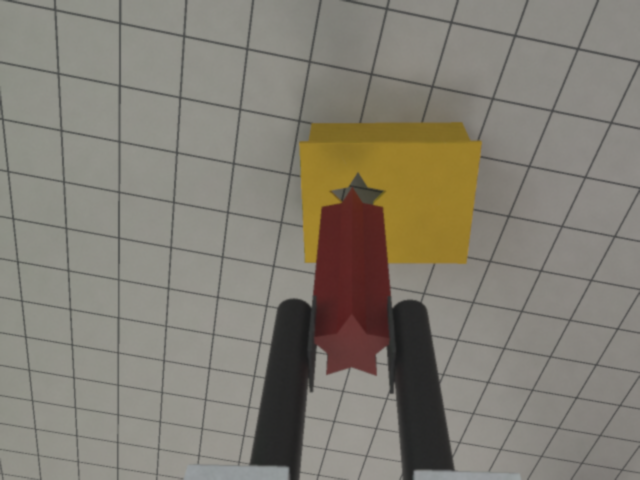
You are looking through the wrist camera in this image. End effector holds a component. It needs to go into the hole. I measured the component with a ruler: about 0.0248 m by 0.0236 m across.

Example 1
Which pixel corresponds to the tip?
[352, 215]
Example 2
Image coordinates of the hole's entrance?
[357, 199]
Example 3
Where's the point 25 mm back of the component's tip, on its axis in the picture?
[352, 248]
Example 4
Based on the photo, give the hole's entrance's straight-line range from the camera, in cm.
26.8 cm
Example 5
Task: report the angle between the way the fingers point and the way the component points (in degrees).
0.0
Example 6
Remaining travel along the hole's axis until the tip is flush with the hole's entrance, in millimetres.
29.8 mm
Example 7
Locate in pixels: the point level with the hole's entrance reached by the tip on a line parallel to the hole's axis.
[352, 183]
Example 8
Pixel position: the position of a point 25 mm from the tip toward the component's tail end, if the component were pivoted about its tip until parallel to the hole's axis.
[352, 248]
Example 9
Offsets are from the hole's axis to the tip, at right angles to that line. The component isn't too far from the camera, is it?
No, it isn't.
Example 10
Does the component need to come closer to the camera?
No.
